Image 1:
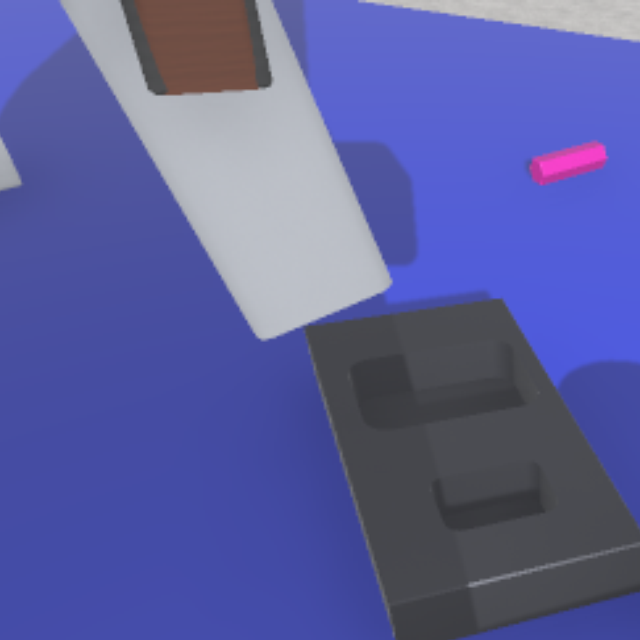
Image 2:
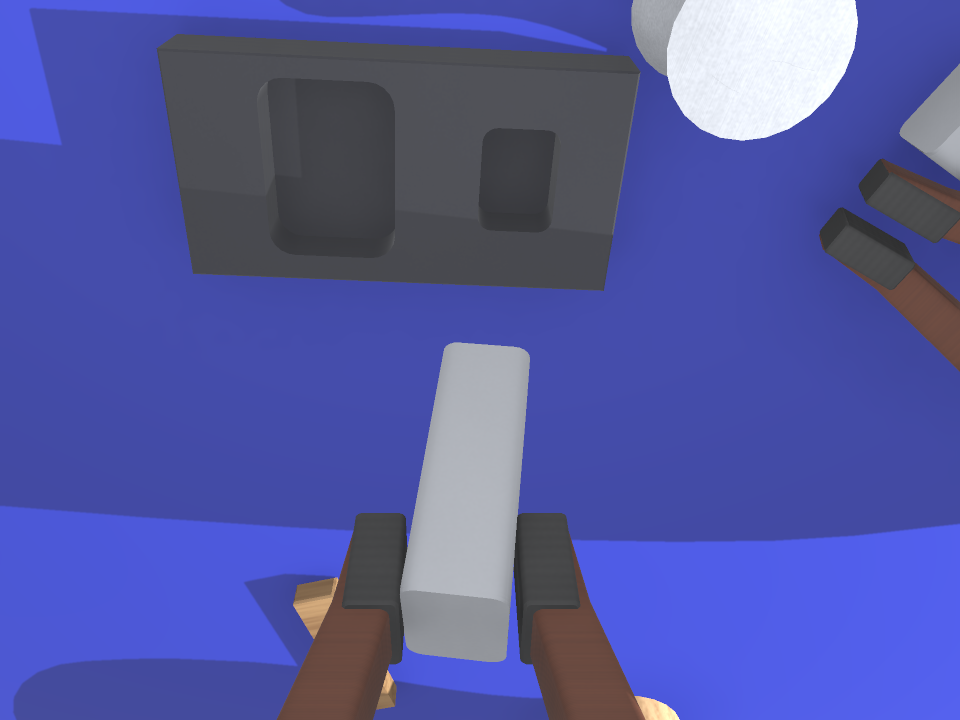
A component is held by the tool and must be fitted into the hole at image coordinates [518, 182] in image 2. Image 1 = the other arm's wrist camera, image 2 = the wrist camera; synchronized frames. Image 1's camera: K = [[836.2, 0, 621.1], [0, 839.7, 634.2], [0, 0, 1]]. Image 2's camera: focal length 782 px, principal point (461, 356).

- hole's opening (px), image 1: (494, 494)
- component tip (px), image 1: (319, 295)
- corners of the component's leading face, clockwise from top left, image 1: (246, 304), (373, 252), (395, 286), (258, 343)
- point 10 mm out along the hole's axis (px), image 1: (491, 459)
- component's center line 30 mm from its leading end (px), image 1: (227, 114)
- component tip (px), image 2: (486, 385)
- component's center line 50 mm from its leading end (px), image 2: (458, 602)
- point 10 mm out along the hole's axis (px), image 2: (520, 197)
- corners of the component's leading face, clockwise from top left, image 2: (443, 341), (530, 348), (525, 425), (446, 418)
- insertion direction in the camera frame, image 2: [0.00, -0.55, 0.83]
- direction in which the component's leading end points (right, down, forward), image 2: [0.12, -0.73, 0.67]
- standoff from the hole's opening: 48.0 mm
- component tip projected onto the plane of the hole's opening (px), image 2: (481, 280)
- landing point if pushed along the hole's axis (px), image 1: (364, 498)
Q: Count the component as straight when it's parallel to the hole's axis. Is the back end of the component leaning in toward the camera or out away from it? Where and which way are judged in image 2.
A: away
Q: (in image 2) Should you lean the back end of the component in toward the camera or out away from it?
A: toward
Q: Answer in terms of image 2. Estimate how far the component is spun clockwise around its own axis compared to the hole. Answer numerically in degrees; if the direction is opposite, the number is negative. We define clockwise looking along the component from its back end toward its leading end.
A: -3
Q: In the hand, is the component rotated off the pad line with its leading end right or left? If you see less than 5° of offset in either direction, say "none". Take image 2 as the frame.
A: right
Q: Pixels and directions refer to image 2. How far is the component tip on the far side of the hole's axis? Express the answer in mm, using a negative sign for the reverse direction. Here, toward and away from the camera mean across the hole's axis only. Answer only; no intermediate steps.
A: +26.4
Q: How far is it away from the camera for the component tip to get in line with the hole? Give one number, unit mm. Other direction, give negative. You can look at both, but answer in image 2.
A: -26.4
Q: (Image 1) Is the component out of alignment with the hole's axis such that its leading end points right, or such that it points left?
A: right
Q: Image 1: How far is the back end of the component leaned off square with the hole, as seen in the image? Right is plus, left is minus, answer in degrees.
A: -15°
